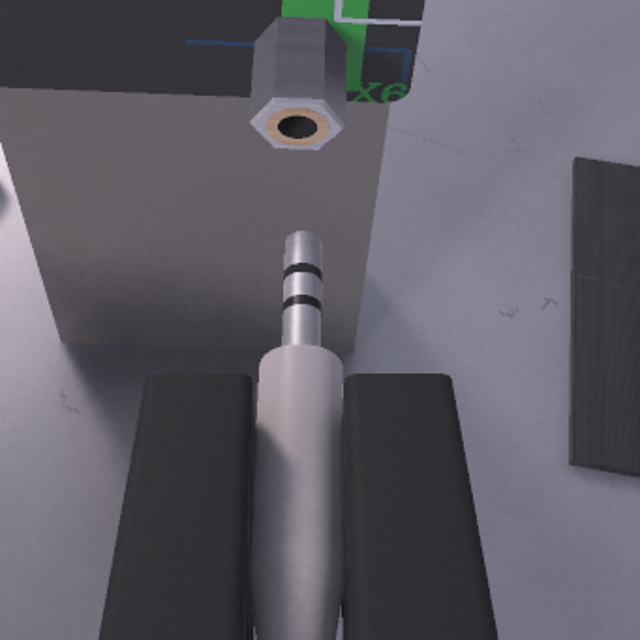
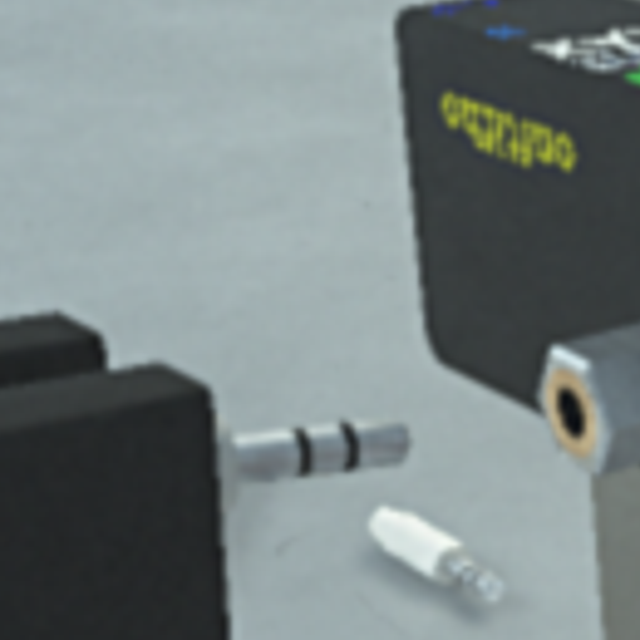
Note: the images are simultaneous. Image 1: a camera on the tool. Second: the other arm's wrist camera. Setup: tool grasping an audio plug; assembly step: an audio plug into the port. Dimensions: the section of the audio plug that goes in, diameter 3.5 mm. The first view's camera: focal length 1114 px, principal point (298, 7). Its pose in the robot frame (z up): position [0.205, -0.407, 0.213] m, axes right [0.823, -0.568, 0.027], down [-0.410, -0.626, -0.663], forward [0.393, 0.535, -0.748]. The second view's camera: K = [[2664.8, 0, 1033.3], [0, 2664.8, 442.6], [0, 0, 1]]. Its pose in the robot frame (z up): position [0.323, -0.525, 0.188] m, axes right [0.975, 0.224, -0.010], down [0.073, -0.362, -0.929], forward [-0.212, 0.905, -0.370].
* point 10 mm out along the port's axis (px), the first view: (294, 208)
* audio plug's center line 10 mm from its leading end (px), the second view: (270, 456)
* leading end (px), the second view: (401, 439)
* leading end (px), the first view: (303, 238)
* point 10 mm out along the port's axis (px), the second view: (453, 445)
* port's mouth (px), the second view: (571, 412)
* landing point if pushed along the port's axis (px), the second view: (576, 391)
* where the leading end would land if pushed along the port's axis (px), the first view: (307, 116)
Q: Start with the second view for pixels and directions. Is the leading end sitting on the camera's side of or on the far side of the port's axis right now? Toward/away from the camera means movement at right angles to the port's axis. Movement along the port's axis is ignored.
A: camera's side
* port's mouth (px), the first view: (297, 127)
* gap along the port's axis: 14 mm
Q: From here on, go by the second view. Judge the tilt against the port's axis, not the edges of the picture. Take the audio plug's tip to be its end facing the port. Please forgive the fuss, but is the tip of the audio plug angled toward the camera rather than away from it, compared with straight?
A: No
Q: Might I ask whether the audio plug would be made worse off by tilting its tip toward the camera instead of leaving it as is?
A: No
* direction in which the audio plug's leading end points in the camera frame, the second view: [0.75, -0.11, 0.66]
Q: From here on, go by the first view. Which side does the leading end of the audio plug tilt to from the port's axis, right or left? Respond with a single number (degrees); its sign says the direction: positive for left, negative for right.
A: 1
